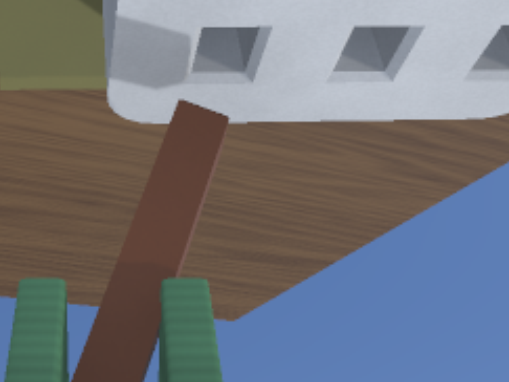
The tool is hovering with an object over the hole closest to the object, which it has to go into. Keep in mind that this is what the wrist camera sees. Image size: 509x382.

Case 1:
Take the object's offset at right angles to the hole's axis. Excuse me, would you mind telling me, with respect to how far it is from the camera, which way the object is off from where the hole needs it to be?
Too far from the camera
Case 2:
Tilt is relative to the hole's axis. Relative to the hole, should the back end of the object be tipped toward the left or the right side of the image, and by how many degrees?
Toward the right side, 26 degrees
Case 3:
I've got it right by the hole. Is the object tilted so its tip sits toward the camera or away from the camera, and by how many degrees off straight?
Tip toward the camera, 3°
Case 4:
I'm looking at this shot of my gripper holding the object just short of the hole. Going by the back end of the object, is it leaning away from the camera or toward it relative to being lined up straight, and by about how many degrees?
Away from the camera, 3°
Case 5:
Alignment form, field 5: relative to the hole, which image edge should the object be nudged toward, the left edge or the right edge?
Right edge
